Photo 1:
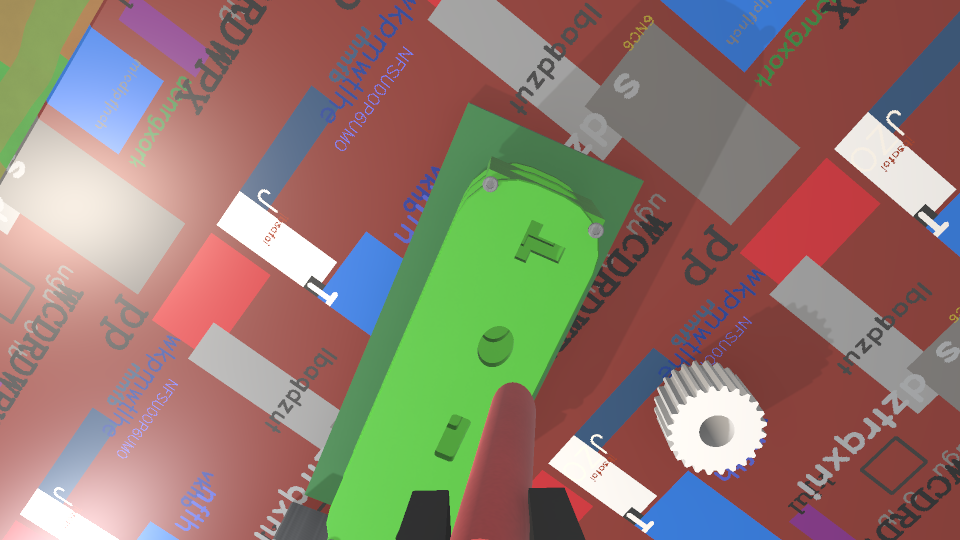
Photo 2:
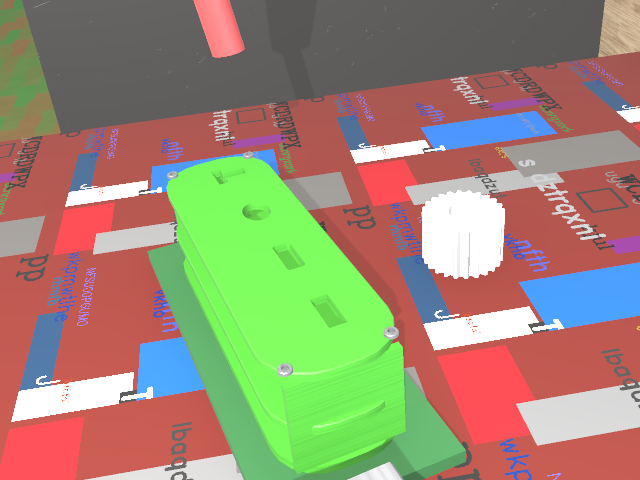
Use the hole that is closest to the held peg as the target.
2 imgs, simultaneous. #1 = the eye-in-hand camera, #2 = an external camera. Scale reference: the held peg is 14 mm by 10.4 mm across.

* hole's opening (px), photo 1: (495, 346)
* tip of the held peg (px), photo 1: (513, 412)
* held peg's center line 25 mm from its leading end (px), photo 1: (507, 447)
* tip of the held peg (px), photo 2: (228, 52)
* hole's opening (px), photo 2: (256, 211)
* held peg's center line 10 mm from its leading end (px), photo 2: (219, 24)
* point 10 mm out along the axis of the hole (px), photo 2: (253, 188)
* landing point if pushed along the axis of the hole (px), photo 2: (251, 200)
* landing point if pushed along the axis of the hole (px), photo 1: (510, 322)
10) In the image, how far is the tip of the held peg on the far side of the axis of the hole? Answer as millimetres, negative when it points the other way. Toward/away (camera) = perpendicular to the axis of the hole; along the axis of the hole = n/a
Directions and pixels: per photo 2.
9.3
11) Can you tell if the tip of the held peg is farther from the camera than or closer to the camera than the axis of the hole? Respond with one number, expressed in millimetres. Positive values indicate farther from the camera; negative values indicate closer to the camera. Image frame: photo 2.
9.3
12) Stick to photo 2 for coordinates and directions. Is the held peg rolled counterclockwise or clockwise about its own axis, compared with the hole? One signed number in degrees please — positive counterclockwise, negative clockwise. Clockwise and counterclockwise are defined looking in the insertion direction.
25
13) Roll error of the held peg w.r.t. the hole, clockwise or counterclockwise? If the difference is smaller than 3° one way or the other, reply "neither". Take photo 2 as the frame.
counterclockwise
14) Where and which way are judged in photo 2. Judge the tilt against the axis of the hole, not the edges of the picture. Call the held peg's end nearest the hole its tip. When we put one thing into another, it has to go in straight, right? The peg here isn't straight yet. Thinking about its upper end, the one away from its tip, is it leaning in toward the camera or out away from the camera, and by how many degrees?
Out away from the camera, 7 degrees.
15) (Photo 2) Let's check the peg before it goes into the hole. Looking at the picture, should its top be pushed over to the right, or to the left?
Right
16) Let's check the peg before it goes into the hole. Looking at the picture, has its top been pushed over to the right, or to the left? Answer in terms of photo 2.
Left
